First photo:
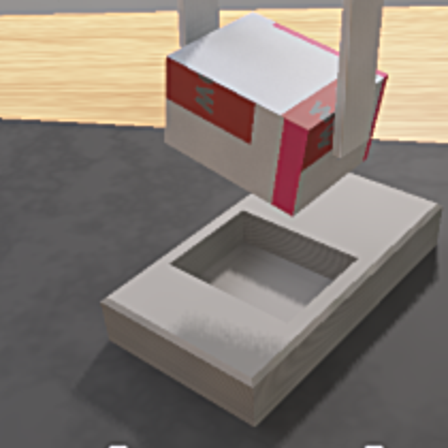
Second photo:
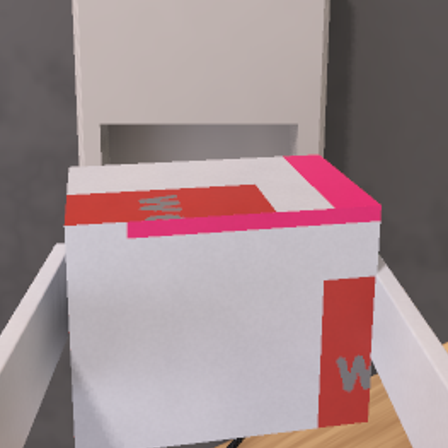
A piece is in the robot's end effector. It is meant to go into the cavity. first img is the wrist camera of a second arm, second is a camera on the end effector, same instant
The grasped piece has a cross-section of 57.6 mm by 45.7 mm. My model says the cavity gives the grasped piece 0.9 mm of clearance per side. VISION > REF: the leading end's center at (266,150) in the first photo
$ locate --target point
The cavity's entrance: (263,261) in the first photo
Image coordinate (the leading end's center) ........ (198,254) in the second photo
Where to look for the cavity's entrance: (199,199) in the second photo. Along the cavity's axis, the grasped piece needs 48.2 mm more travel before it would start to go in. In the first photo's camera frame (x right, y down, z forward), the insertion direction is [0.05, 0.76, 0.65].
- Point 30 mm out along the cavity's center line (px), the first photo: (261,197)
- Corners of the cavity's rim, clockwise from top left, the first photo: (168,264), (242,209), (358,258), (287,323)
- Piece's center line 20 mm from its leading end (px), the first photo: (273,102)
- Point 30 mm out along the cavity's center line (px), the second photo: (198,238)
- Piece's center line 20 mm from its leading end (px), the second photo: (214,295)
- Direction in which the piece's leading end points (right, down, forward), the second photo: [-0.17, -0.22, 0.96]
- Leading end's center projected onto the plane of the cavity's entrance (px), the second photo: (199,187)
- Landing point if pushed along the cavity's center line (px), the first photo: (269,256)

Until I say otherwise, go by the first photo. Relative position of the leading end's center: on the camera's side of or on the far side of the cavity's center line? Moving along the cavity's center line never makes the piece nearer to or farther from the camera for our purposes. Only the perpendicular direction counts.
Far side

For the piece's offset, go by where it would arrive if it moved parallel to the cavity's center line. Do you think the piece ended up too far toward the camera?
No

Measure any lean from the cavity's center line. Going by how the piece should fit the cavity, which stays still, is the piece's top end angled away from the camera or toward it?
The top end is angled 6 degrees toward the camera.

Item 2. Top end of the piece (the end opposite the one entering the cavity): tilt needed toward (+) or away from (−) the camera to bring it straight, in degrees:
-6°

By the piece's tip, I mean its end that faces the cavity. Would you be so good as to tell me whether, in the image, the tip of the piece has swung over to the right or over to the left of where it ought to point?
It has swung 8° over to the left.

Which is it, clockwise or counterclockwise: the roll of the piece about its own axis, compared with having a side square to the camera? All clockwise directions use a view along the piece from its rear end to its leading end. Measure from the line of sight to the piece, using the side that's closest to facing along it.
Clockwise
